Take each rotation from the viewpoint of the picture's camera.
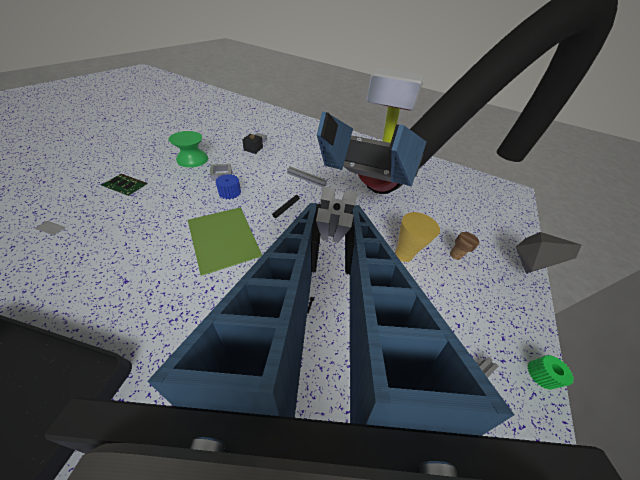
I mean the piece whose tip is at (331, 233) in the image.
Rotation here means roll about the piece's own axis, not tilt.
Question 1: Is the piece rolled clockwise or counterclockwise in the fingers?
clockwise
